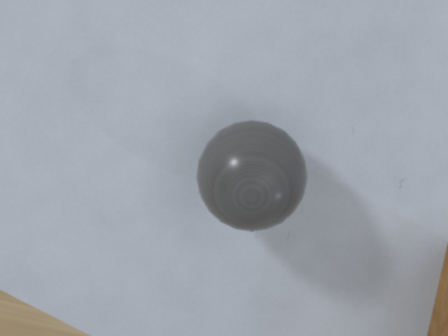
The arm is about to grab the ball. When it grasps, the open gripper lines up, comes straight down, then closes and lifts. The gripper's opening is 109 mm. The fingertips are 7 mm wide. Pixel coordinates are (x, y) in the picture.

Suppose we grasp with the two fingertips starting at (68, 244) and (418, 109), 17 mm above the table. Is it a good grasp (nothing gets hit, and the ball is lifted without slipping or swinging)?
Yes.
